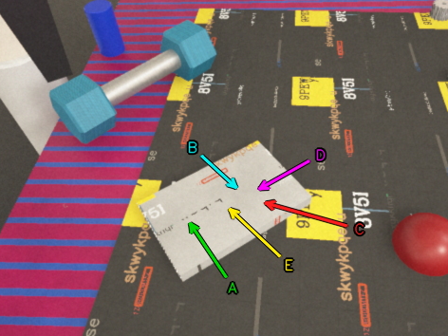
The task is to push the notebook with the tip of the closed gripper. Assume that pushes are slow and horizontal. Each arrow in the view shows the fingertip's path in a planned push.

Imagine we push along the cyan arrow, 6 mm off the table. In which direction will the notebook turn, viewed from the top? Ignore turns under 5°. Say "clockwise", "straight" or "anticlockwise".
clockwise
